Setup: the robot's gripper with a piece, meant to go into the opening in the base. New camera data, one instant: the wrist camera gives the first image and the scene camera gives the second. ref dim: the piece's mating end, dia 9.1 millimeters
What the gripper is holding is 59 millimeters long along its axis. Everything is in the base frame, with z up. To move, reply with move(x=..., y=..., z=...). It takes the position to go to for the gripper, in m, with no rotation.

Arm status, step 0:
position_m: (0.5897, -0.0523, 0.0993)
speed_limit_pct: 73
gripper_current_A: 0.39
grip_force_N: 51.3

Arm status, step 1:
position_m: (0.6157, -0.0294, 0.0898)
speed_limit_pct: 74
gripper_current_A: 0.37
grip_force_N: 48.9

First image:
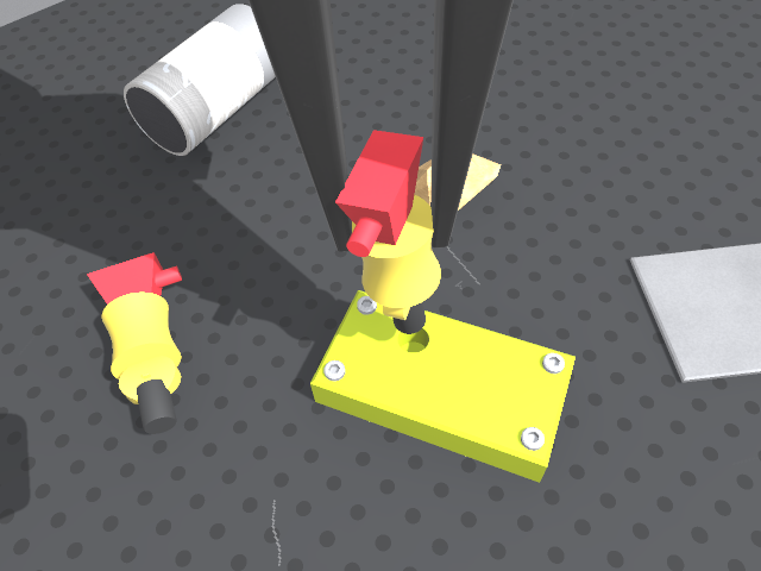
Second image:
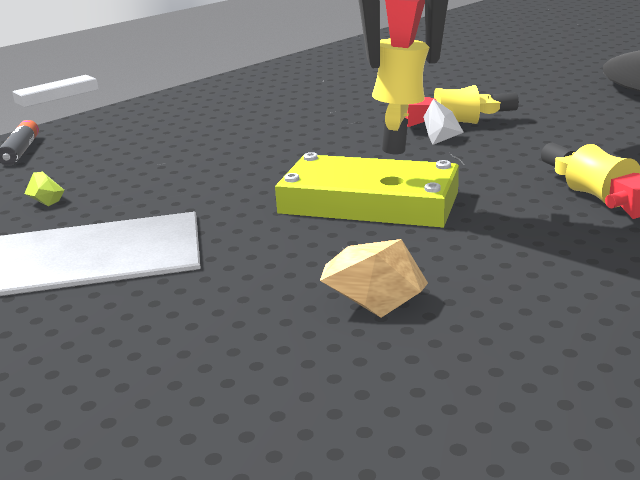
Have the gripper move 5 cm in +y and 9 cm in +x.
move(x=0.7057, y=0.0206, z=0.0898)
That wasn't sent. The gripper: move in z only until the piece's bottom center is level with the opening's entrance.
move(x=0.6157, y=-0.0294, z=0.0776)
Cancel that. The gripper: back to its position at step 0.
move(x=0.5897, y=-0.0523, z=0.0993)
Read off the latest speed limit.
74%
